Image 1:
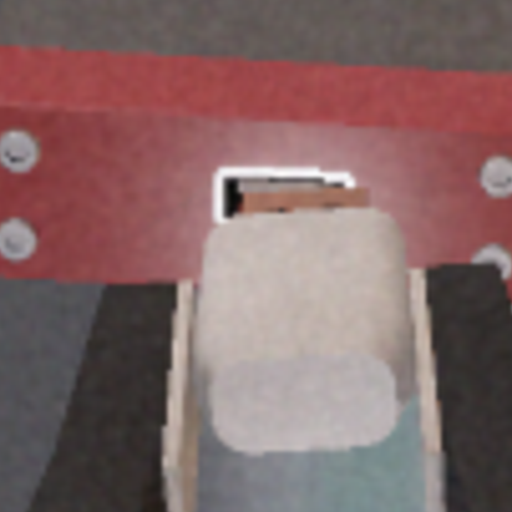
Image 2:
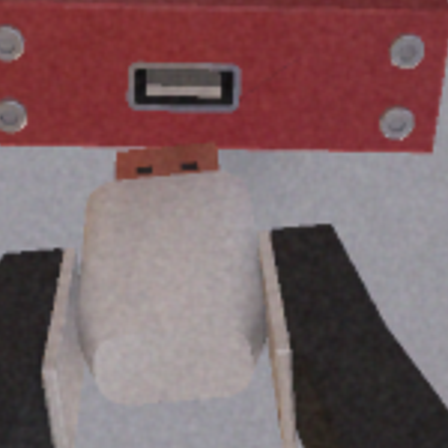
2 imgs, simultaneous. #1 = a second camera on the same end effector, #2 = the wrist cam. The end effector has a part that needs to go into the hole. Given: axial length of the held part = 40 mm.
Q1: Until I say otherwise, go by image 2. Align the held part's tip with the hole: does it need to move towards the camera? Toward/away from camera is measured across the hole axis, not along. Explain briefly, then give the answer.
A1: Image 2: tip at (167, 162), hole at (183, 87)
Image 1: tip at (306, 210), hole at (284, 199)
Let g be the gap along the axis, d the offset away from image 2's camera, and s the offset to the right in image 2
s ≈ -2.3 mm
In image 2 it looks 8.8 mm out along the axis: 0.42 g + 0.91 d + 0.02 s = 8.8
In image 1 it looks 1.0 mm out along the axis: 0.38 g - 0.92 d + 0.02 s = 1.0
Solving: g = 12.4 mm, d = 4.0 mm
=> yes

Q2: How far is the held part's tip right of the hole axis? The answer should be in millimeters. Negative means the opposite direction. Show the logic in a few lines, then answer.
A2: Tip at (167, 162), hole at (183, 87)
Gap along the axis ≈ 12.4 mm
Pushed straight in, it lands at (167, 116)
Its miss has a component of 17.8 px left
Scale that way ≈ 7.88 px/mm
Offset = 17.8 / 7.88 = 2.3 mm
=> -2.3

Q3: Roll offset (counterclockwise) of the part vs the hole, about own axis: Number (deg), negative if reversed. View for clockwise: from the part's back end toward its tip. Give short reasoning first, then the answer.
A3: Across its tip, its midline runs from (118, 166) to (218, 157)
Matched to the hole, that would run from (117, 161) to (218, 163)
So it's rolled about 7° counterclockwise
=> +7

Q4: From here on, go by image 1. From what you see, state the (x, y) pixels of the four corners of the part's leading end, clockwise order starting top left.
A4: (242, 192), (366, 185), (369, 228), (246, 235)

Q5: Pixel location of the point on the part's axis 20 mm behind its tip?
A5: (305, 297)

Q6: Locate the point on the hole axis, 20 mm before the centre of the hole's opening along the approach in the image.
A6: (281, 280)

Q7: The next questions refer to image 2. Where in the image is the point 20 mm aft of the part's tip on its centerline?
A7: (170, 252)

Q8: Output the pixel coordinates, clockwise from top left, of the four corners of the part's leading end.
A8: (115, 150), (216, 140), (219, 174), (120, 183)

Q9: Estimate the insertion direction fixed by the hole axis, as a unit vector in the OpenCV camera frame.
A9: [-0.01, -0.54, 0.84]

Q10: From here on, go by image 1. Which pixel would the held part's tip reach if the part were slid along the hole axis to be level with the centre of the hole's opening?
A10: (306, 163)

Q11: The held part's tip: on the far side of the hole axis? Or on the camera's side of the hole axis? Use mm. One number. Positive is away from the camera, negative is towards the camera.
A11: -4.0

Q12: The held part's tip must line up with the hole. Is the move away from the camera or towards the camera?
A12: away
